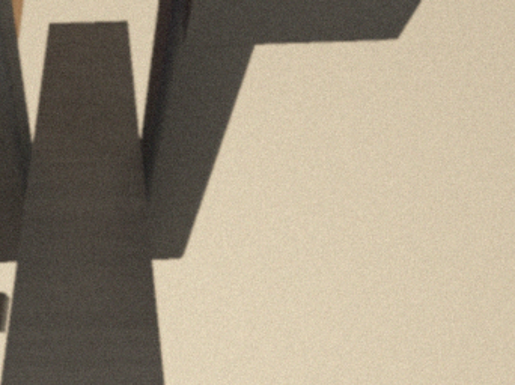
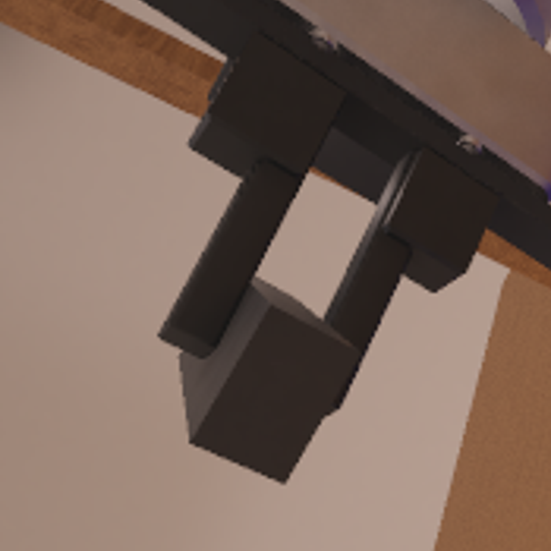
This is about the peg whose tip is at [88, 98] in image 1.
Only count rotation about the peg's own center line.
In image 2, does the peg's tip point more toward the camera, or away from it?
toward
